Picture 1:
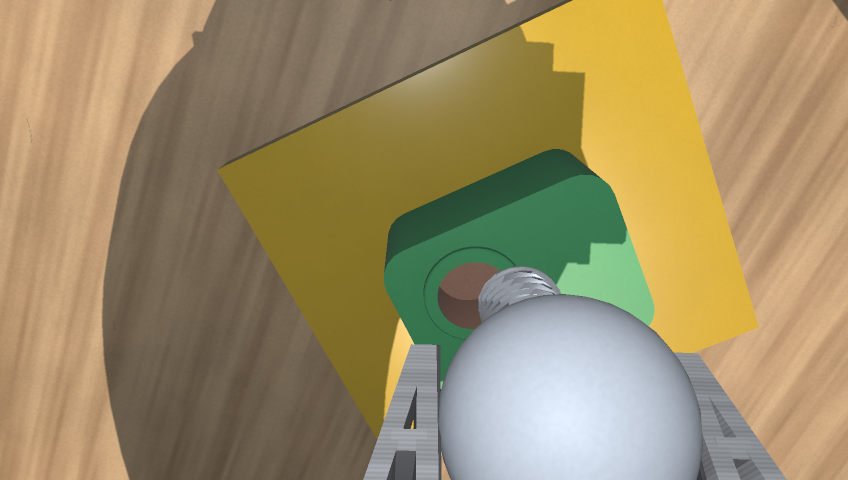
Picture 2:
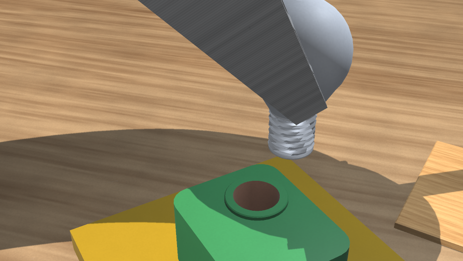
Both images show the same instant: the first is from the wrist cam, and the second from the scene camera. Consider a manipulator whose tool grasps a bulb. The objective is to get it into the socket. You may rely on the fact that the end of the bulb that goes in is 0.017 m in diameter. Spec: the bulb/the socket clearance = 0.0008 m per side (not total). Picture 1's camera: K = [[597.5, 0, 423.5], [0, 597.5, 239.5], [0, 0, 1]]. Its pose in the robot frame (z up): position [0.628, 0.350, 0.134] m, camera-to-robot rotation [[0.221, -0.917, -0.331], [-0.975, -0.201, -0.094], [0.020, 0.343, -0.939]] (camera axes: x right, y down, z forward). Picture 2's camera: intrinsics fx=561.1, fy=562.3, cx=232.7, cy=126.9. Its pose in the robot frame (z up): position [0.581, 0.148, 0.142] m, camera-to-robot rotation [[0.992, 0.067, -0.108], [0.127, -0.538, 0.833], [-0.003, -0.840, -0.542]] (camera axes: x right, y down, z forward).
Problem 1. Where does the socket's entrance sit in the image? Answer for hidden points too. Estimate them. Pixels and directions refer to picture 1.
(474, 296)

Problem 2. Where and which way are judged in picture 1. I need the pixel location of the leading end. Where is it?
(518, 302)

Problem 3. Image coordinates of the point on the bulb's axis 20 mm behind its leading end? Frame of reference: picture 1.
(538, 354)

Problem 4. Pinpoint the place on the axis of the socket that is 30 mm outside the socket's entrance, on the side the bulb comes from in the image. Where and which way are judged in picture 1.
(488, 360)

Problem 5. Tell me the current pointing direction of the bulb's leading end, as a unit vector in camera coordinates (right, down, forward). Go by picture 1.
[-0.02, -0.34, 0.94]

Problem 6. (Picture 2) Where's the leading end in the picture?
(290, 147)

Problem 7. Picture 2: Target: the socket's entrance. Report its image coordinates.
(256, 195)

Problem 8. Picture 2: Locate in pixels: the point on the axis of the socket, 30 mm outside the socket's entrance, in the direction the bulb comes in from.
(258, 131)

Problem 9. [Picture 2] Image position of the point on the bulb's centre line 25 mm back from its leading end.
(294, 86)

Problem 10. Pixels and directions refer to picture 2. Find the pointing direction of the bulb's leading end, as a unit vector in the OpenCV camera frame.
[0.00, 0.84, 0.54]

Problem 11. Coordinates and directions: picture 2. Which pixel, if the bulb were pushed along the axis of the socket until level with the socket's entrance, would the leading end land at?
(287, 203)

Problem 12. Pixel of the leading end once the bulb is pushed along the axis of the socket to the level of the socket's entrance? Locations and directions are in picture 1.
(500, 254)

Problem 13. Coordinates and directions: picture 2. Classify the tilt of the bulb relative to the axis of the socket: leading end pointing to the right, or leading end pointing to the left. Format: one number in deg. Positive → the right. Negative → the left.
0

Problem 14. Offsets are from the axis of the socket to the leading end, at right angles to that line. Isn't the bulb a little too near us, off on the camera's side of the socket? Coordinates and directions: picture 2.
Yes
